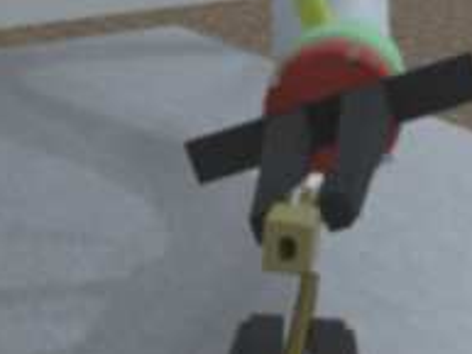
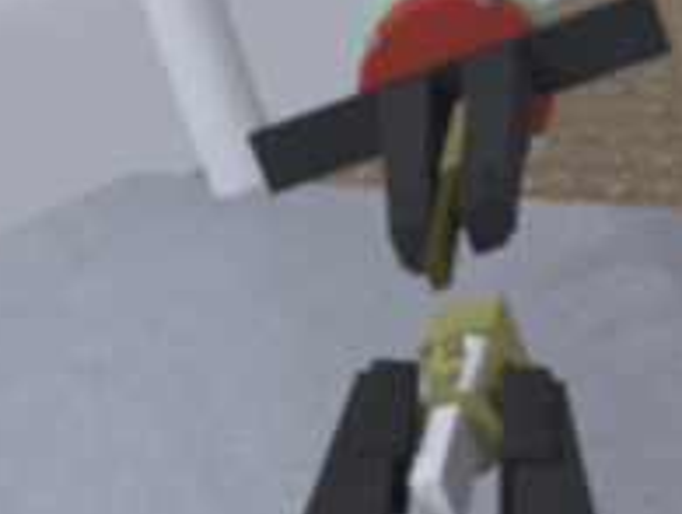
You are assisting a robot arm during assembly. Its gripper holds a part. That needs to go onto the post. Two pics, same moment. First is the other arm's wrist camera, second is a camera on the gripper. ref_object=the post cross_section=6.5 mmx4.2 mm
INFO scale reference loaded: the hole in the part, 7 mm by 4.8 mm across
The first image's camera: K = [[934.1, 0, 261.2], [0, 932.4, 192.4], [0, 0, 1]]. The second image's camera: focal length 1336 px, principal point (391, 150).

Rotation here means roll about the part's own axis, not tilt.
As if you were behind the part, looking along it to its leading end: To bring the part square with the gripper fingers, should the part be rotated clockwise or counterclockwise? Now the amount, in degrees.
22.4 deg clockwise
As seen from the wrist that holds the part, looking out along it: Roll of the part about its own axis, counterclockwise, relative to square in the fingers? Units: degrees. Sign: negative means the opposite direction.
22.4
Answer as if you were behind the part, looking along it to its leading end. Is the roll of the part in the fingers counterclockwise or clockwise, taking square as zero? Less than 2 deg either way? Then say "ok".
Counterclockwise
